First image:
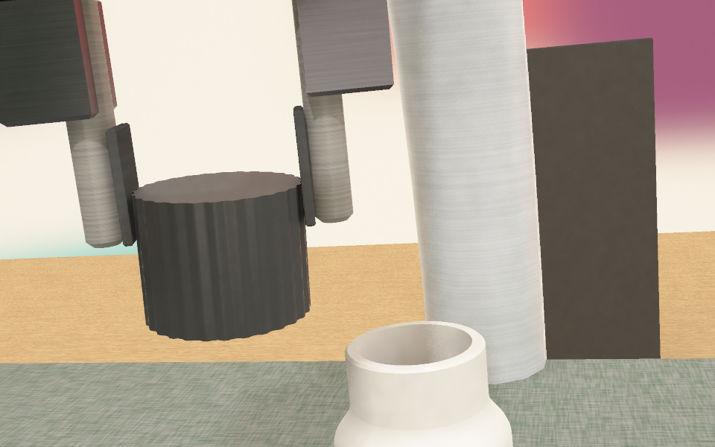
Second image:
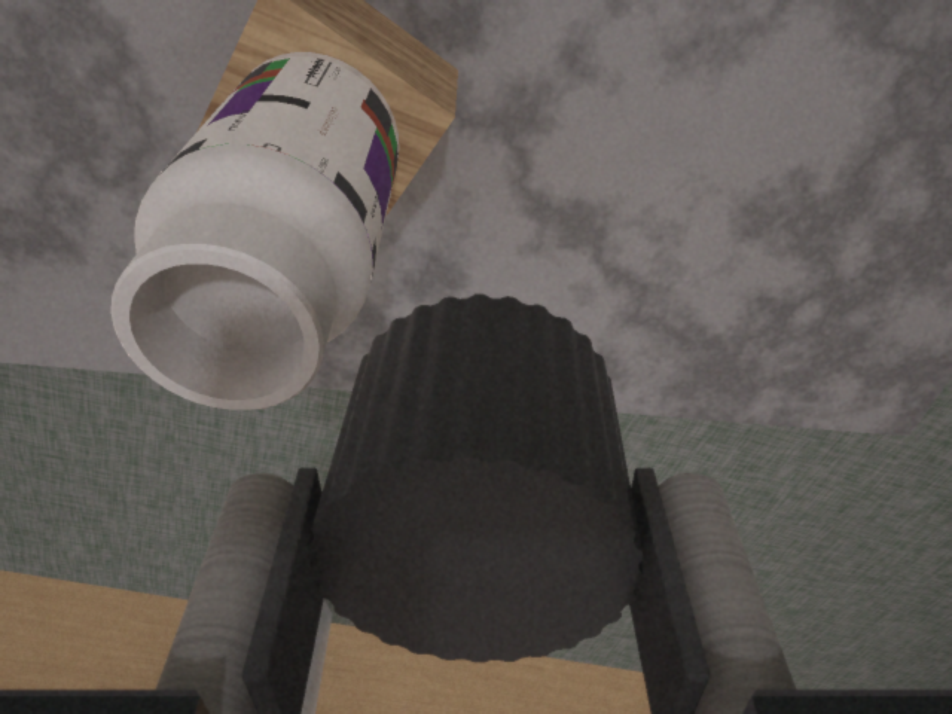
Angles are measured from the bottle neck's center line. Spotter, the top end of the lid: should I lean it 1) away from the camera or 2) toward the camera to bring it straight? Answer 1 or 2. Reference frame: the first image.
1

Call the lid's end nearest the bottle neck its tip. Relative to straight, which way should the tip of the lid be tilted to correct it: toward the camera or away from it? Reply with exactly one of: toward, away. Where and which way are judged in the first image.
toward

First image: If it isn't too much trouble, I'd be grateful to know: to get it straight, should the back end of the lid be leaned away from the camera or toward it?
Away

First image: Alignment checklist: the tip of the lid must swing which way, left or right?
right

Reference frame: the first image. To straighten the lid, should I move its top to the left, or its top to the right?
Top to the left

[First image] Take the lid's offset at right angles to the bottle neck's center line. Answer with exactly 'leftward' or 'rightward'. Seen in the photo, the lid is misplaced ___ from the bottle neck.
leftward
